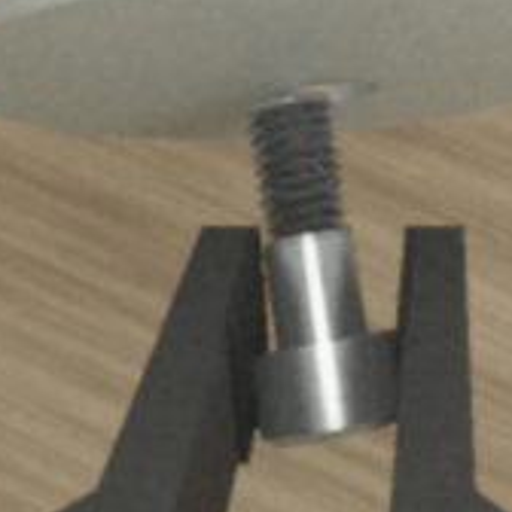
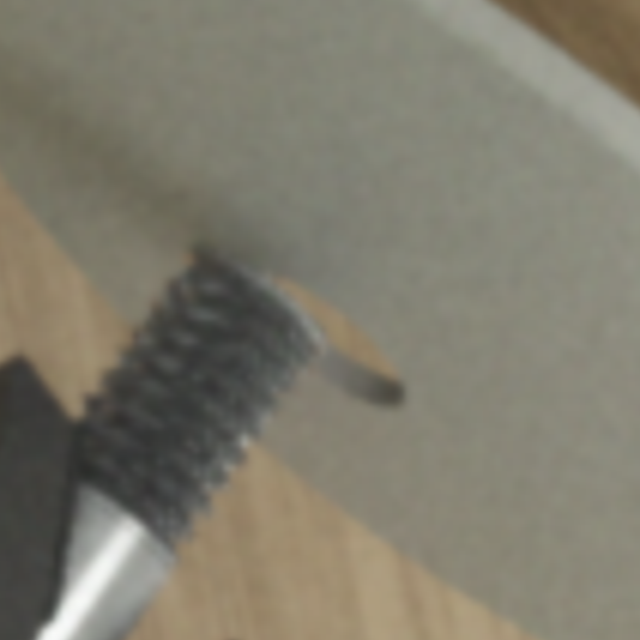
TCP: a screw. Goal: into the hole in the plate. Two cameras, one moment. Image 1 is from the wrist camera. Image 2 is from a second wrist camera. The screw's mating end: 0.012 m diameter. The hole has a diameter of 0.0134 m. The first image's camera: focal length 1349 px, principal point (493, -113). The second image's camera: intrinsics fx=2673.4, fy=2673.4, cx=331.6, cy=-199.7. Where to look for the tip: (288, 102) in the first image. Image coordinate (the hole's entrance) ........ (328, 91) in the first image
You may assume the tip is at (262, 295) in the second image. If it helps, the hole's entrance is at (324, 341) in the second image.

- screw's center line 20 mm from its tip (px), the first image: (310, 256)
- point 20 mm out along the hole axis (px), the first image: (335, 246)
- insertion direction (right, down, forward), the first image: [-0.09, -0.93, 0.35]
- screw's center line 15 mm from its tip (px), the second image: (130, 479)
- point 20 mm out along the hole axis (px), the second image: (143, 577)
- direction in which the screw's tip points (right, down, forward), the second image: [0.57, -0.74, 0.36]
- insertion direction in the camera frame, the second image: [0.58, -0.67, 0.46]
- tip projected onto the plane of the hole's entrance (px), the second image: (270, 286)
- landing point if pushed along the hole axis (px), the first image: (288, 96)
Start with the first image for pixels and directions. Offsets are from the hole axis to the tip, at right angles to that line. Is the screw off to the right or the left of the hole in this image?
The left
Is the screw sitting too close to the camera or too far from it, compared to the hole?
Too far
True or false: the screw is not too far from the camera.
False
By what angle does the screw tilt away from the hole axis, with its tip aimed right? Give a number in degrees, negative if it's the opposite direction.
-6.0
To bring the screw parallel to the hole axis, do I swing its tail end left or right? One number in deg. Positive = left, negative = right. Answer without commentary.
6.0
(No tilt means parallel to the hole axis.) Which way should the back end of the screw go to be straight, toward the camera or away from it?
Toward the camera, by 3.7°.
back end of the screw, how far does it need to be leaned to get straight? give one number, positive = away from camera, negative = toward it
-3.7°
